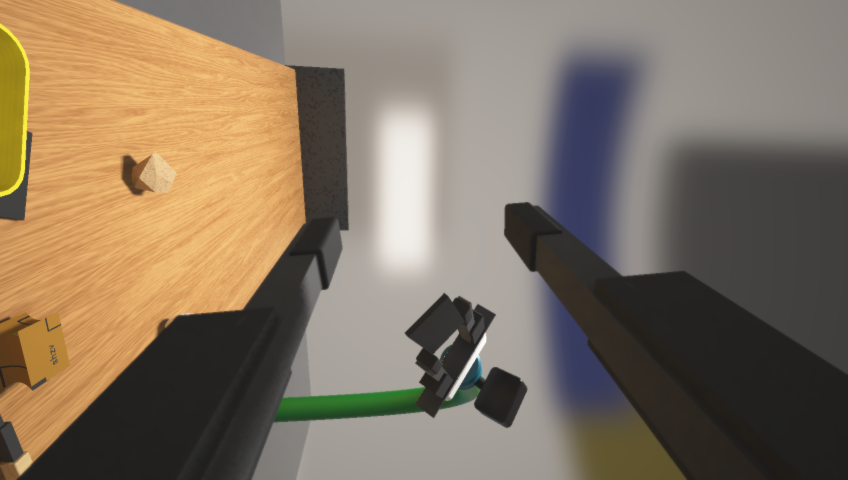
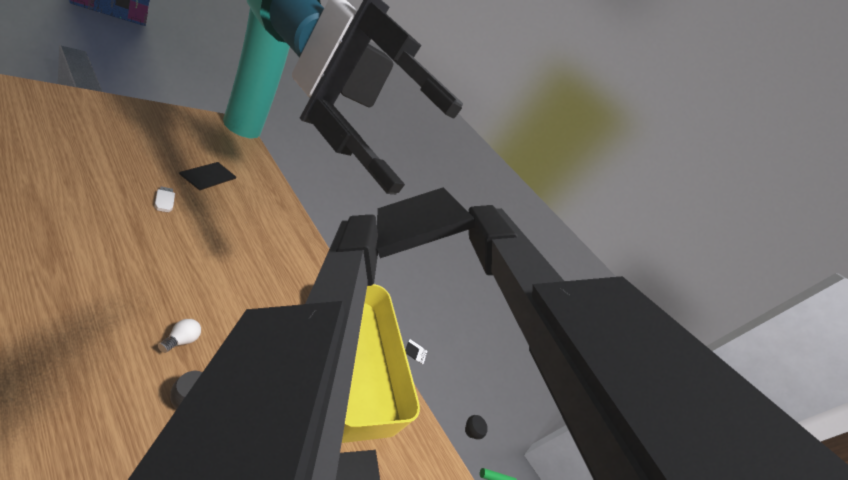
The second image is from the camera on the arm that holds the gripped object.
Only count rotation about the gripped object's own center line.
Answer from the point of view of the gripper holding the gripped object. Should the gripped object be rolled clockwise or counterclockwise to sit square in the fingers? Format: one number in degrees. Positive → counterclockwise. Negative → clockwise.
-13.0
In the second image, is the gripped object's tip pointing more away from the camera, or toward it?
Away
